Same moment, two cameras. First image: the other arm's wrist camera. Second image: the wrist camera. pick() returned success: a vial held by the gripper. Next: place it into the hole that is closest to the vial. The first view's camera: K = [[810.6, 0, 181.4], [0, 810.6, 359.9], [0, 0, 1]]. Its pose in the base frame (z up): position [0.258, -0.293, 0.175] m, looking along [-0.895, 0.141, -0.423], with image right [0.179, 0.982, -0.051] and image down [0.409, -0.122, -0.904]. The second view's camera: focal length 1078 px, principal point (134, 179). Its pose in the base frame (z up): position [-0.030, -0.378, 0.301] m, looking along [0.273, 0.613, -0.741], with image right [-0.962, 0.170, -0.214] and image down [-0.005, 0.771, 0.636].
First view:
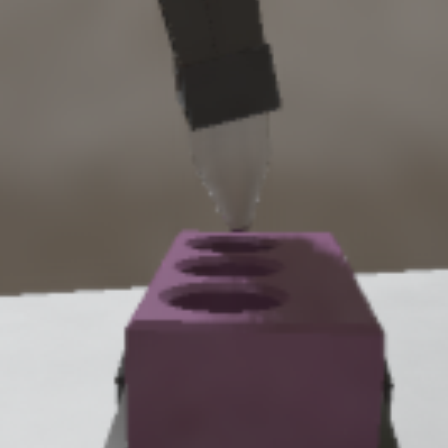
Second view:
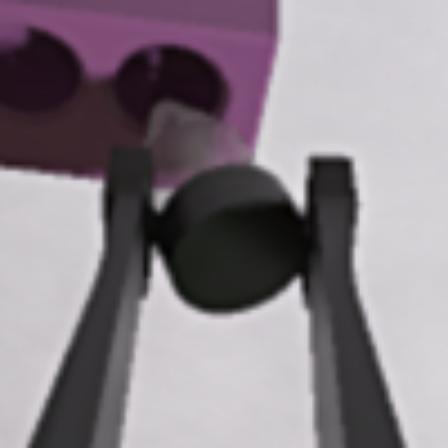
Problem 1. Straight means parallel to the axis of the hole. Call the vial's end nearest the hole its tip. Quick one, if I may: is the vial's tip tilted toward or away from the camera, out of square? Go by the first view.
Toward
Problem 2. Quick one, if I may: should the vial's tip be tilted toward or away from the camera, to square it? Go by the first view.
Away
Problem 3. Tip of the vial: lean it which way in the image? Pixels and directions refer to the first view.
Left
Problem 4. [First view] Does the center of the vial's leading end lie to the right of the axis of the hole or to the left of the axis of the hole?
Right
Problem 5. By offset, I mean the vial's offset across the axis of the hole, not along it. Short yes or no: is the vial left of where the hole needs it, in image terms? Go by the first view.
No
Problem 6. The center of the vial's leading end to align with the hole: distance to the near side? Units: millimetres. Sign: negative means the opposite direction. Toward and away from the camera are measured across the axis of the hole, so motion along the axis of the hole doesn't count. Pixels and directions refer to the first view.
0.2
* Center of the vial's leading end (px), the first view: (240, 230)
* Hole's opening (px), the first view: (233, 243)
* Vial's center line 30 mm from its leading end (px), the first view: (228, 130)
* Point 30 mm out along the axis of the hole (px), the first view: (234, 139)
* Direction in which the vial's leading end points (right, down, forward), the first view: [0.11, 0.99, -0.04]
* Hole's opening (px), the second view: (166, 94)
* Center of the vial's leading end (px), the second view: (165, 112)
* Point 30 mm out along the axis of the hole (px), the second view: (155, 183)
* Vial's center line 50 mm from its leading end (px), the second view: (237, 250)
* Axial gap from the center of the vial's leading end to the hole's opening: 4.0 mm
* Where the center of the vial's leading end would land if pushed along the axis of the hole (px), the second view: (166, 101)
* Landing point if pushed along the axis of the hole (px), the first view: (240, 243)
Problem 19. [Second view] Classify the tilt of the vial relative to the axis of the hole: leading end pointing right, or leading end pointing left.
Left
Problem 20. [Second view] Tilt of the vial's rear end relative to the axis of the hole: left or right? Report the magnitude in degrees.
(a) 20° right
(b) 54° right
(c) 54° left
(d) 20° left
a
